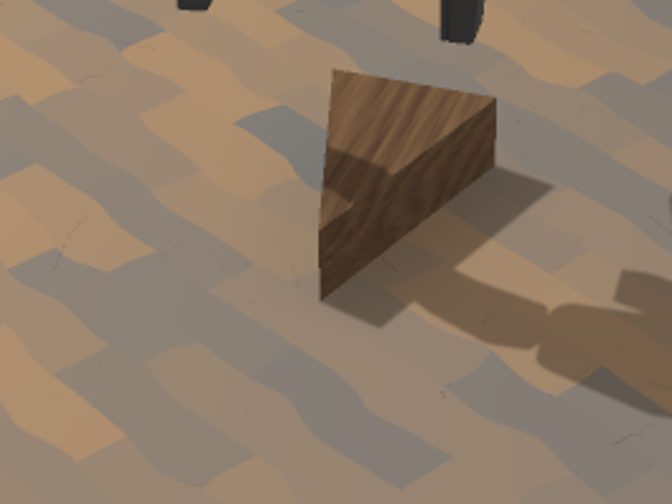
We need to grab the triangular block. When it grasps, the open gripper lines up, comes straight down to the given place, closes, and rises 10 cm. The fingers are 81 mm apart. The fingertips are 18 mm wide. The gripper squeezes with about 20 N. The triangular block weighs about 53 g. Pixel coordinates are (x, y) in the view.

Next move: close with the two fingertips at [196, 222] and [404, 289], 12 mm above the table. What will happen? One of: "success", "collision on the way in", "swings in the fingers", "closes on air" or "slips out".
success
